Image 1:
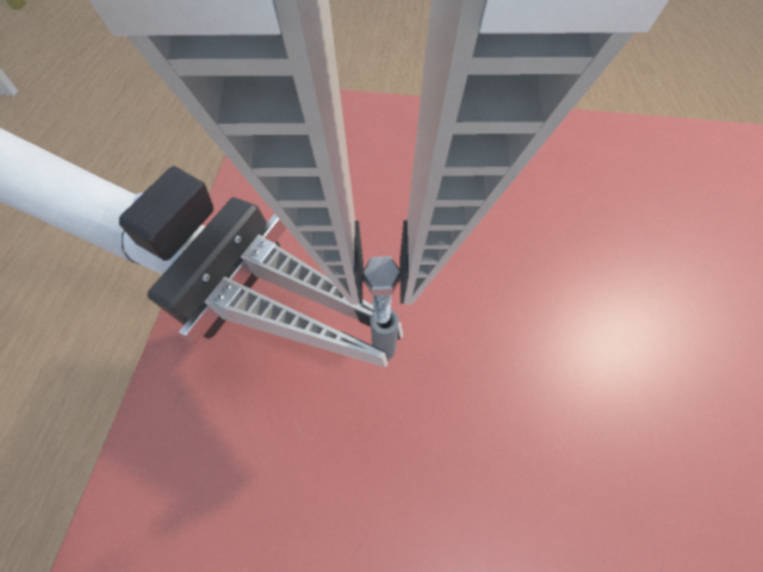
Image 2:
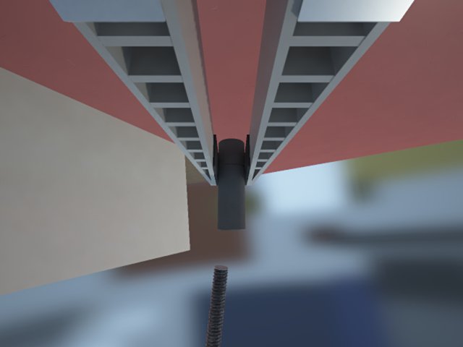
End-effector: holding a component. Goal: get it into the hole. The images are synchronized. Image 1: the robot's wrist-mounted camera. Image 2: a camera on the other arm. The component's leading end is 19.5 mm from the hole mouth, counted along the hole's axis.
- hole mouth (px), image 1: (384,320)
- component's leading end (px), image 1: (381,315)
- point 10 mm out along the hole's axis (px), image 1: (384,313)
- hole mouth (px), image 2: (231,229)
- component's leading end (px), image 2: (221,266)
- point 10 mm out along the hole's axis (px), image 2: (231,248)
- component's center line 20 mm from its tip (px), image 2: (217,306)
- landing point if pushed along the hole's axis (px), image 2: (221,229)
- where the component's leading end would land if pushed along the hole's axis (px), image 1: (381,329)
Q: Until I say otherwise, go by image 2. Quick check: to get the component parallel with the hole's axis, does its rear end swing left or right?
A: right
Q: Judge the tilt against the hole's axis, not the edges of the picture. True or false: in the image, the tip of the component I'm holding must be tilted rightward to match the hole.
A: False
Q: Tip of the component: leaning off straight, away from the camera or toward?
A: Toward
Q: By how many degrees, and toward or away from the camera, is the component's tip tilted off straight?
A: 3 degrees, toward the camera.
